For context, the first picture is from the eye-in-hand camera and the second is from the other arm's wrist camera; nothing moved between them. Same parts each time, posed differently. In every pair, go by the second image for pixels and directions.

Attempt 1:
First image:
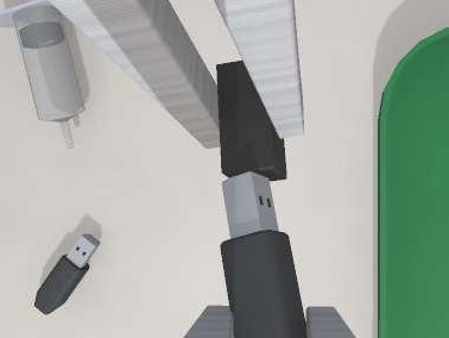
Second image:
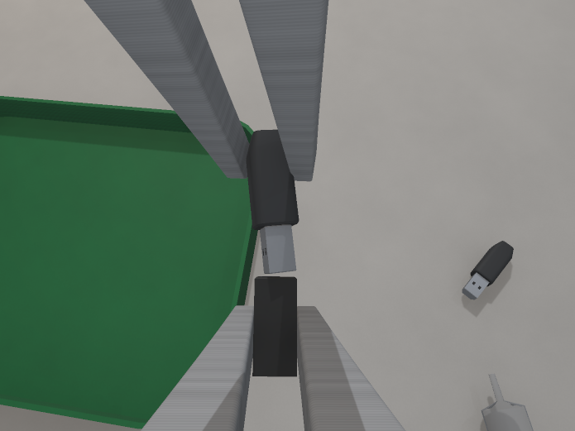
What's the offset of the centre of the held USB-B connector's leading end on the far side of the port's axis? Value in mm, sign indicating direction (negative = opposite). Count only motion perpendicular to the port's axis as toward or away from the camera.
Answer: -5
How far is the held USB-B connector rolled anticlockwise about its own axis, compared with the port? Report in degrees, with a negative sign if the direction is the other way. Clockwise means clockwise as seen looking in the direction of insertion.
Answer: 12
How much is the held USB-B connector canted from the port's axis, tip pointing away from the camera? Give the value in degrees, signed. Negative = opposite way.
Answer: 1
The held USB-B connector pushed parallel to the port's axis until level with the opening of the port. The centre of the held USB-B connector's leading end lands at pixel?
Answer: (280, 277)
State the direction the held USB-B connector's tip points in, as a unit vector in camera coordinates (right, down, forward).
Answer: [0.11, 0.98, -0.18]

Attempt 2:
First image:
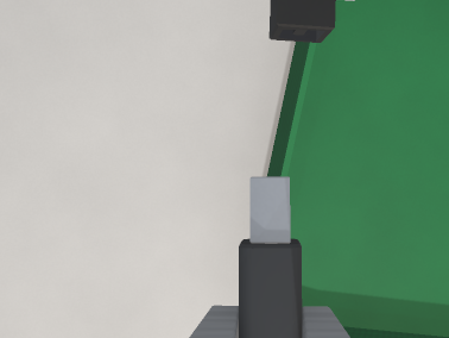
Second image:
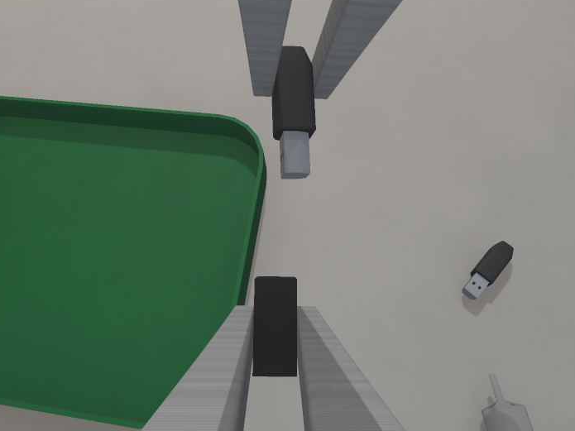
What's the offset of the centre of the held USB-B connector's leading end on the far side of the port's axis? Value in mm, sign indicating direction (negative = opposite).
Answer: -2
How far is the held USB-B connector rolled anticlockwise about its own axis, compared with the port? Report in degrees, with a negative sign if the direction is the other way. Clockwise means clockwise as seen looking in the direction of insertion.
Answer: 7
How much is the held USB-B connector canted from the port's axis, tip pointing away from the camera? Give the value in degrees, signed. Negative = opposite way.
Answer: 0
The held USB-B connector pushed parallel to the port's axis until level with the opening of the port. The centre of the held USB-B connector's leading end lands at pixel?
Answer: (295, 277)
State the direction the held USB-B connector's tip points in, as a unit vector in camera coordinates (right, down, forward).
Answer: [0.03, 0.98, -0.20]

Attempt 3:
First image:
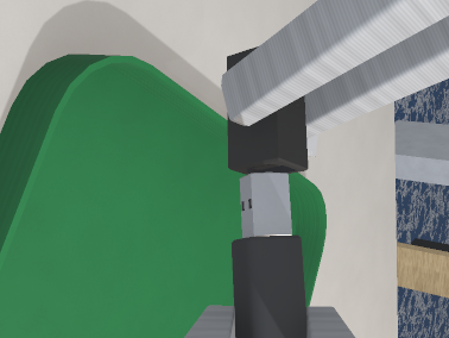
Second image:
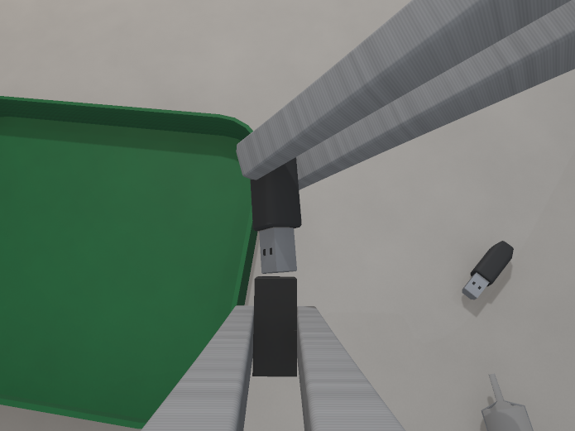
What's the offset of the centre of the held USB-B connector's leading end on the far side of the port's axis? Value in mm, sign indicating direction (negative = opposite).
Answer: 1
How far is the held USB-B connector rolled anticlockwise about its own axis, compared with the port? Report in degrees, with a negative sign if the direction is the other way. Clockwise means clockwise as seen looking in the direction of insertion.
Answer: 32
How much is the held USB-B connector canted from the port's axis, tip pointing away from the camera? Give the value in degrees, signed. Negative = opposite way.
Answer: -1
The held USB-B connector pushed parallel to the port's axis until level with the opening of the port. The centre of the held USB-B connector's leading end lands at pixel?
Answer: (280, 276)
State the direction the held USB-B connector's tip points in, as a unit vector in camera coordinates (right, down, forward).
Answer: [0.07, 0.97, -0.21]

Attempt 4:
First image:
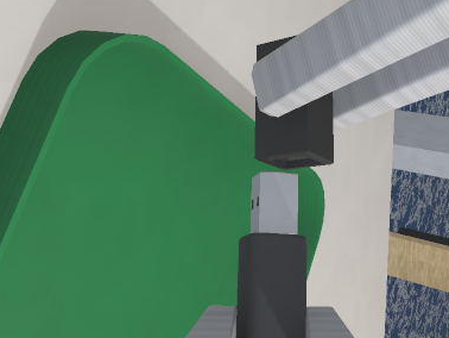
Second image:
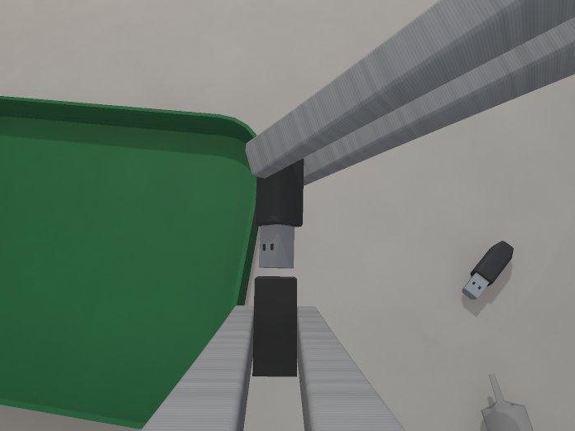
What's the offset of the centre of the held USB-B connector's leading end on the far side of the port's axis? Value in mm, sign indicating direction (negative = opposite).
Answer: 5
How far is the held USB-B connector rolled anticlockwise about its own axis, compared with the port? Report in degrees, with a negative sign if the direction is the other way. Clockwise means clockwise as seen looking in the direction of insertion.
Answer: 40
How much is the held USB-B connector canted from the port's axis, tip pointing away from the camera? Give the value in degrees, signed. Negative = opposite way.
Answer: 0
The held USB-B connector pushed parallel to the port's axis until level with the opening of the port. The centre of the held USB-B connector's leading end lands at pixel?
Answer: (277, 276)
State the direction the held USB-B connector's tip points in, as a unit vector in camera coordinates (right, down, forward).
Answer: [-0.03, 0.98, -0.19]

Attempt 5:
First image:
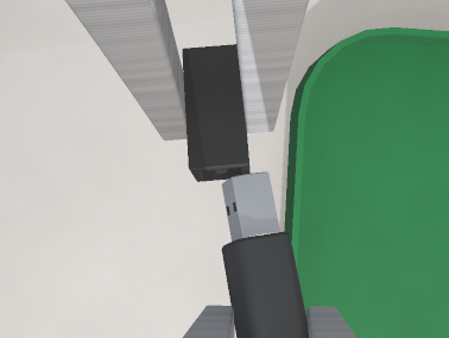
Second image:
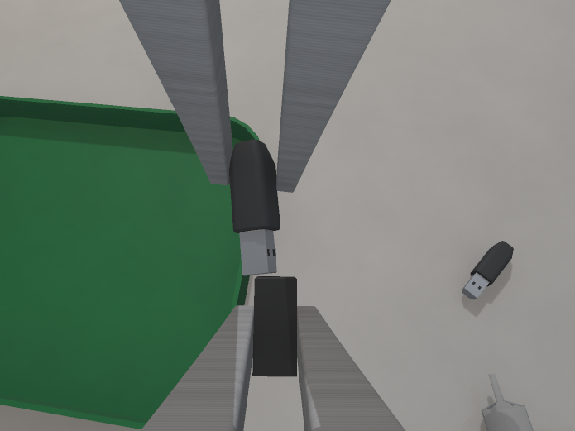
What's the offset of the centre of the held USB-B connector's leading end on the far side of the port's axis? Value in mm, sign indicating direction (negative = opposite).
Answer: 3
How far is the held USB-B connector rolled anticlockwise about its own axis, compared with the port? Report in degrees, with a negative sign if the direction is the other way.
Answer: -24
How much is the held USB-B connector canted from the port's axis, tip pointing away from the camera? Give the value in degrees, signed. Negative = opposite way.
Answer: -1
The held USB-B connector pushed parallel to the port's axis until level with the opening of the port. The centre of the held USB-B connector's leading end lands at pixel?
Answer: (261, 276)
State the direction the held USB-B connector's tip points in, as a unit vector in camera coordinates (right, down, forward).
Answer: [0.09, 0.98, -0.20]

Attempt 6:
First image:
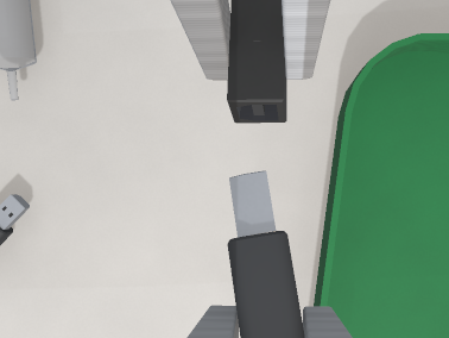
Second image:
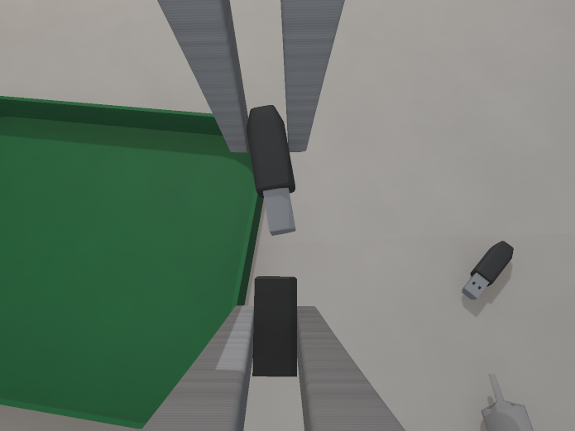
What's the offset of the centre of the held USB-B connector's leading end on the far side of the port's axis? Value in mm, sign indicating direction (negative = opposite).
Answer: 3
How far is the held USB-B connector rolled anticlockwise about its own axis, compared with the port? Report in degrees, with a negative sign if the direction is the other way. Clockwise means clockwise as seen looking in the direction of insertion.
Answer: -4
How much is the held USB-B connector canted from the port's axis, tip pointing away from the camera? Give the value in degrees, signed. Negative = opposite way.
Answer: -3
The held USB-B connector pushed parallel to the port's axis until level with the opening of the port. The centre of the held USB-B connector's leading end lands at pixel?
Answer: (282, 276)
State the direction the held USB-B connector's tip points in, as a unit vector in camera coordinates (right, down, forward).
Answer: [0.16, 0.95, -0.25]
